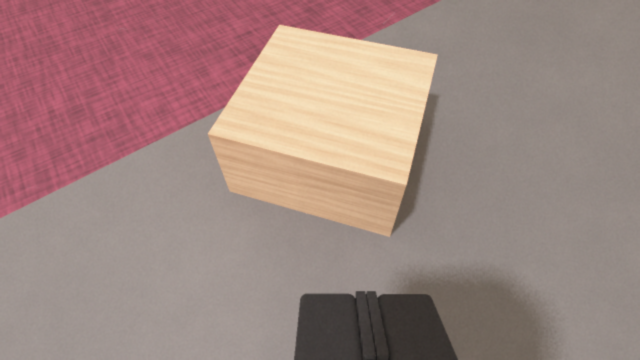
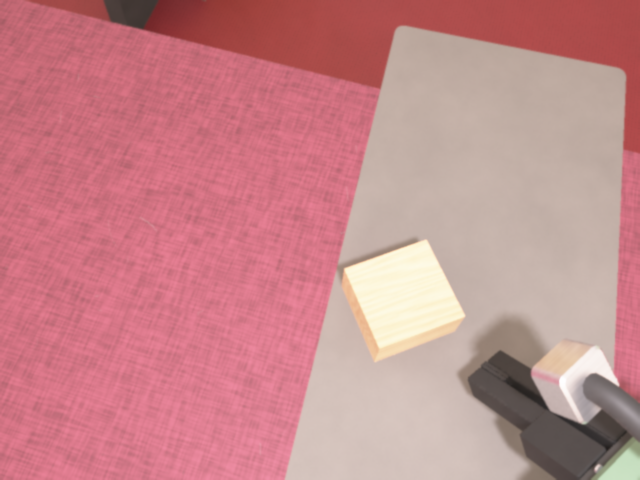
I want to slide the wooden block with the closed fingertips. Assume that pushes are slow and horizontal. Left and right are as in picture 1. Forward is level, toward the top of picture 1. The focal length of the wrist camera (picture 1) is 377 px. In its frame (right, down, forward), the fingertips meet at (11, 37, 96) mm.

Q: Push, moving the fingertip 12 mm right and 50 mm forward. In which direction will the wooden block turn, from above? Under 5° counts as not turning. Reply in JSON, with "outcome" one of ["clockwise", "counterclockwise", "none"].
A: {"outcome": "counterclockwise"}

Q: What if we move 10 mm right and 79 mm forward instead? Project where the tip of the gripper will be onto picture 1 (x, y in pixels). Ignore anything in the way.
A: (375, 104)
